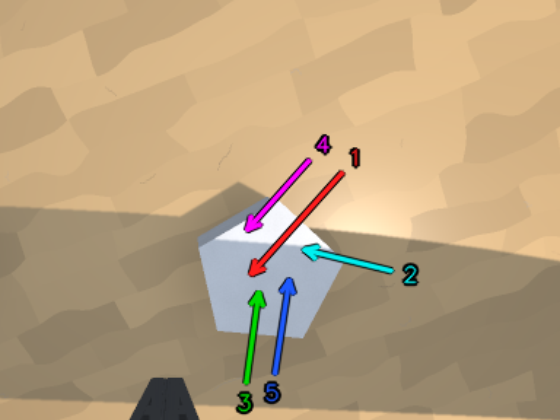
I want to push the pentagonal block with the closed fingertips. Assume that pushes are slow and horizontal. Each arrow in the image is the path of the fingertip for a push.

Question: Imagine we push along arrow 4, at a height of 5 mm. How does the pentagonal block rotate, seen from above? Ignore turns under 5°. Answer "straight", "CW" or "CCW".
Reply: CCW
